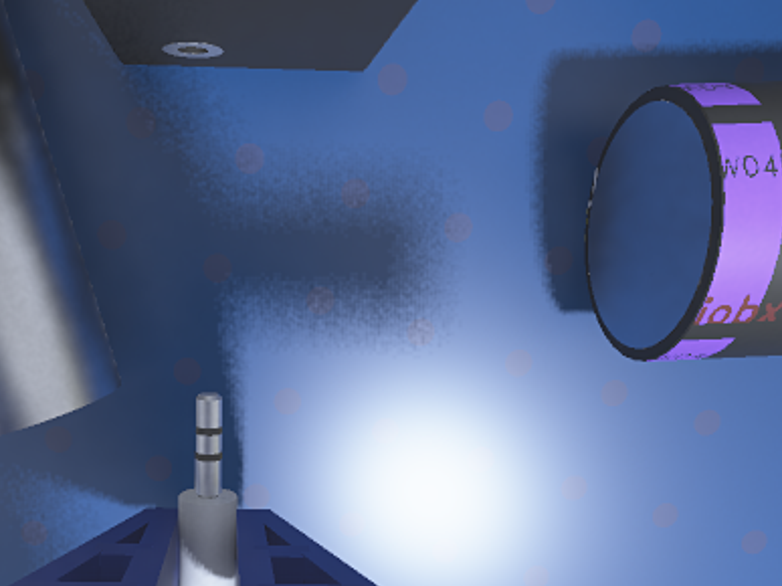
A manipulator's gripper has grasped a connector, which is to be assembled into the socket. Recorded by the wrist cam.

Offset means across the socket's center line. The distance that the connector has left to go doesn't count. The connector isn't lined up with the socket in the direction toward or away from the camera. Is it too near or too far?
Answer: Too near
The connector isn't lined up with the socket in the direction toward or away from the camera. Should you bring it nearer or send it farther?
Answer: Farther
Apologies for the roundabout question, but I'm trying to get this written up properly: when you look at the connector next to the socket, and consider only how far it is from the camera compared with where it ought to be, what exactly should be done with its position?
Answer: Move it farther from the camera
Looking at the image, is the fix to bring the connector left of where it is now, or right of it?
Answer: The fix is to bring it left.
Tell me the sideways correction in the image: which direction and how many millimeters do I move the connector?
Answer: Left, 2.4 mm
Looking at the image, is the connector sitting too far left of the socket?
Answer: No
